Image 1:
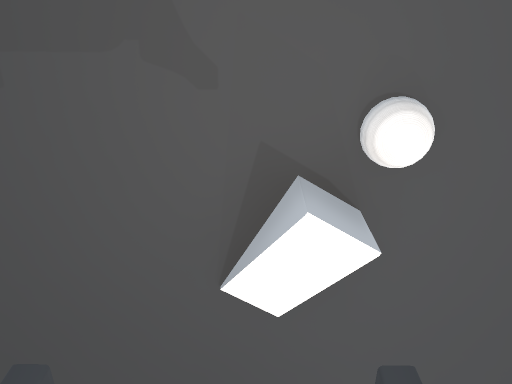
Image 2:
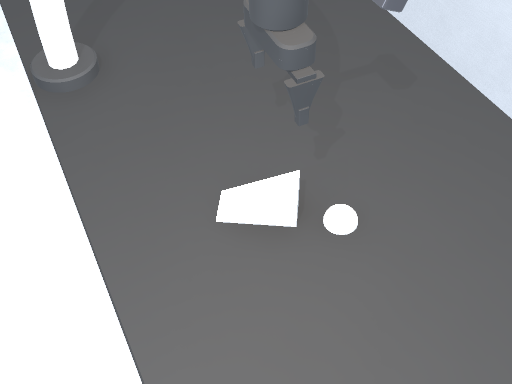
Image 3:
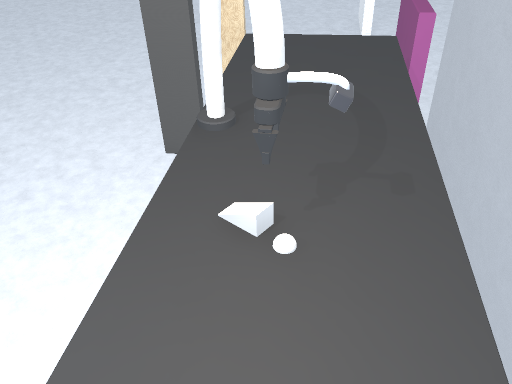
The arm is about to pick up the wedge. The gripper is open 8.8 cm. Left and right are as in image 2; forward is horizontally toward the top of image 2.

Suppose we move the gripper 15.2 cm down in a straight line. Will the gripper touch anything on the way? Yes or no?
Yes
